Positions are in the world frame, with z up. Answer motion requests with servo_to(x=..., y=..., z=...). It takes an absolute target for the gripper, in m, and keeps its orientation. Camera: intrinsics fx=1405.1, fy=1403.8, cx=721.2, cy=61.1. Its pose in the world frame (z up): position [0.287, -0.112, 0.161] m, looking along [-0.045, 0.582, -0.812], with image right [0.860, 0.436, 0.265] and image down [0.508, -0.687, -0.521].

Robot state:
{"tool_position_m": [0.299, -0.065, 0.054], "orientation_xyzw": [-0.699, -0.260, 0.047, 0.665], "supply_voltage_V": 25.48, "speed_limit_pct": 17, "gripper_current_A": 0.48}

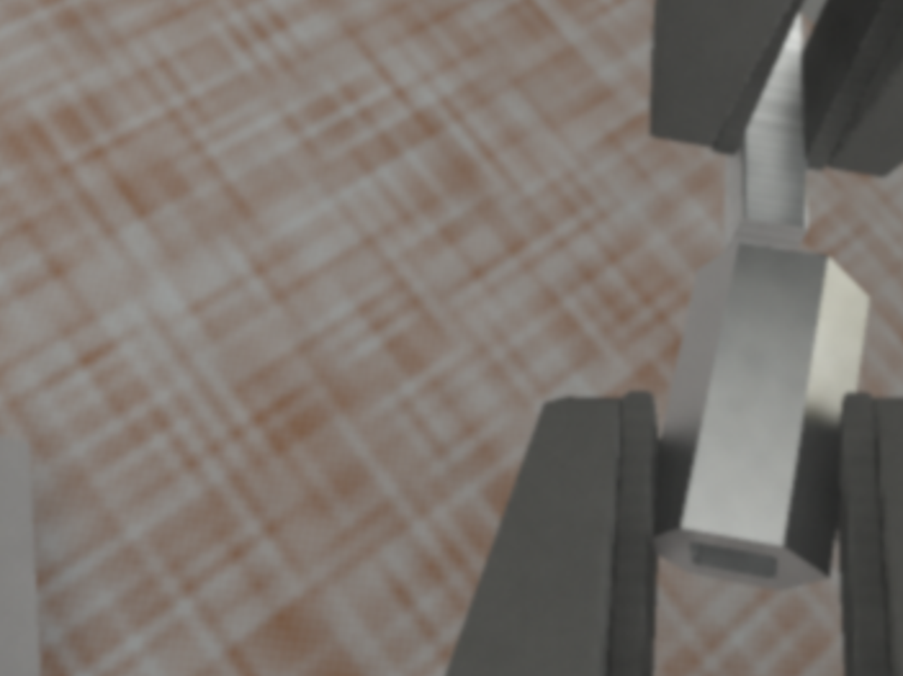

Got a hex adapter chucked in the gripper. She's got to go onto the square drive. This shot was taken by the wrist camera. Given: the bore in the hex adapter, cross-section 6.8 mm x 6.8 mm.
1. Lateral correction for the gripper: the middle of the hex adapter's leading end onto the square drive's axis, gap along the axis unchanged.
servo_to(x=0.299, y=-0.066, z=0.050)
